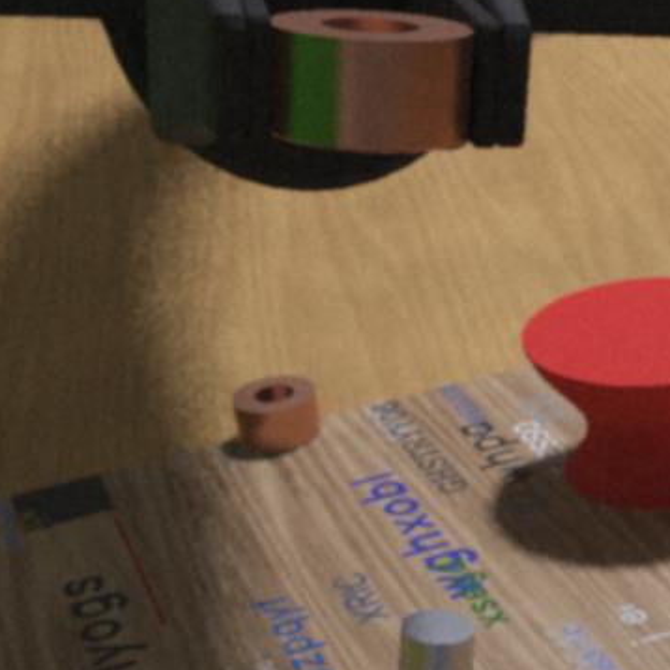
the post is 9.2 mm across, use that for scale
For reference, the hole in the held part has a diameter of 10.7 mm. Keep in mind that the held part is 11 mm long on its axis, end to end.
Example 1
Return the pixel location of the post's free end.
(438,626)
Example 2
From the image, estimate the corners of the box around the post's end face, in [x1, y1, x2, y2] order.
[400, 609, 475, 644]
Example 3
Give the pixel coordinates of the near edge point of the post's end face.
(438,644)
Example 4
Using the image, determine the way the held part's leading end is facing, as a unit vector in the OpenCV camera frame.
[-0.05, 0.88, 0.48]
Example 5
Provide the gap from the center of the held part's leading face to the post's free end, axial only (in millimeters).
56
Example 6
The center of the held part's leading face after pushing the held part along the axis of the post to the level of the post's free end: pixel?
(354,597)
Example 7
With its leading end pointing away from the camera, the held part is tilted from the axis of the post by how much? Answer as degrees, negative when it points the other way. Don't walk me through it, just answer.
-1
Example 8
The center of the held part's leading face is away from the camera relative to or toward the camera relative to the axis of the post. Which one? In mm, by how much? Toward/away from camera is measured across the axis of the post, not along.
7 mm away
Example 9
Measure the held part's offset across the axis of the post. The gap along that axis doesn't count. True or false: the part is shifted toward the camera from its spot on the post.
False
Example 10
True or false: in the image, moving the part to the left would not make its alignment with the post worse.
False
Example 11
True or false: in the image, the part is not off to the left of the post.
False
